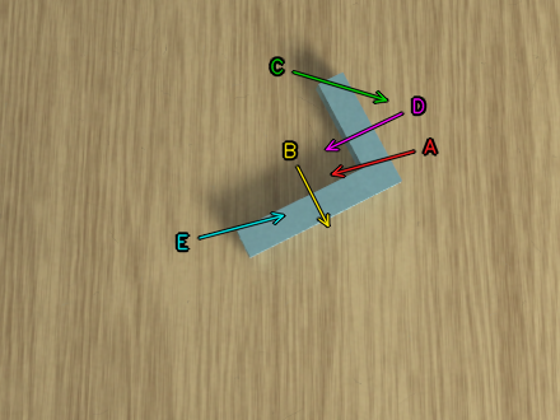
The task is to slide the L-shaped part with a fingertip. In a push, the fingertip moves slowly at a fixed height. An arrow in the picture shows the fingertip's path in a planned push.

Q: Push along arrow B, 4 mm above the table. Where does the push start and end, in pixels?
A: From [297, 166] to [328, 225]

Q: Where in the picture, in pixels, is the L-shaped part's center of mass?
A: [330, 175]

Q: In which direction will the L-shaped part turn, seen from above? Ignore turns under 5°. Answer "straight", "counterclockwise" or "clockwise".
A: counterclockwise
